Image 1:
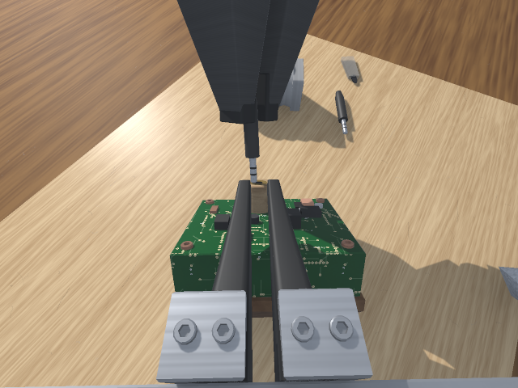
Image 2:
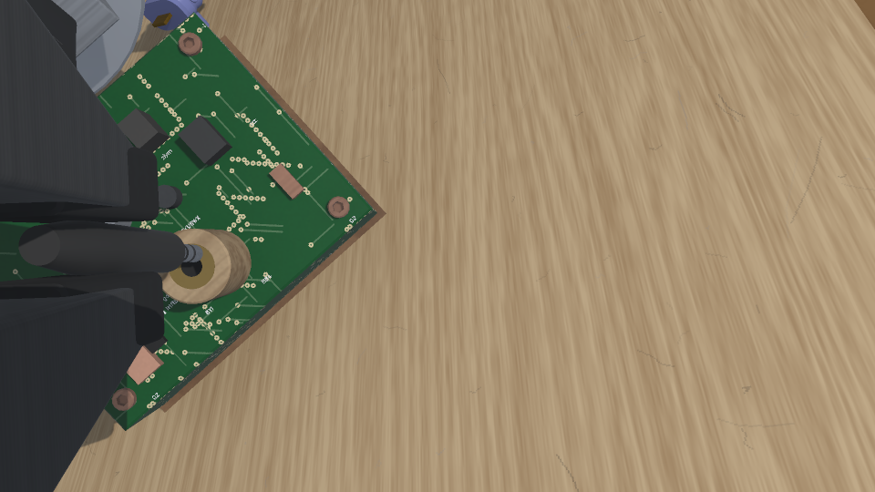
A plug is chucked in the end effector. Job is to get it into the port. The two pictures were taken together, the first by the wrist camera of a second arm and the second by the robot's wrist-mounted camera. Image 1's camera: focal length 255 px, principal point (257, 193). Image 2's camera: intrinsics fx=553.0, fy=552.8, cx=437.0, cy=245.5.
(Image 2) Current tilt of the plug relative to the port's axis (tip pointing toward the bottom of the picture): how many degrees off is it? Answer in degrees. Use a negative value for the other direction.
+3
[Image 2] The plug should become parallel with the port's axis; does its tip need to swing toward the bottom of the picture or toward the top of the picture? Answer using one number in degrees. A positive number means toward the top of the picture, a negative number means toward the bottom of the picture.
+3
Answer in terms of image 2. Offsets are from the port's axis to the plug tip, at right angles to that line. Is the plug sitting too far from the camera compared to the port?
No
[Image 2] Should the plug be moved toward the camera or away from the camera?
away from the camera
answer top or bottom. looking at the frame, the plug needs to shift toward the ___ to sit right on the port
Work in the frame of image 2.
bottom
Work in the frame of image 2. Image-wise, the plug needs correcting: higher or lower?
Lower
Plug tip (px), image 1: (253, 182)
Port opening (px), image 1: (258, 182)
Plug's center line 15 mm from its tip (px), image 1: (252, 154)
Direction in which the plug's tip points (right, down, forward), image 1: [0.05, 0.93, 0.37]
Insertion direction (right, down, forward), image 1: [0.02, 0.94, 0.33]
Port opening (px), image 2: (191, 266)
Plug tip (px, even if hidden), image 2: (195, 253)
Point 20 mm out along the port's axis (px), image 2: (145, 272)
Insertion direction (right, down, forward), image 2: [-0.05, -0.02, 1.00]
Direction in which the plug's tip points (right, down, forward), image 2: [-0.05, 0.03, 1.00]
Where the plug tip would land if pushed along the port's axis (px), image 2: (196, 253)
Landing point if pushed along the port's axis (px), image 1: (254, 183)
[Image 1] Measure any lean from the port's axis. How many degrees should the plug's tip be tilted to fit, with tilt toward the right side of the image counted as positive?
-2°
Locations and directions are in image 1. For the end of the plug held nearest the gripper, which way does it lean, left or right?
left
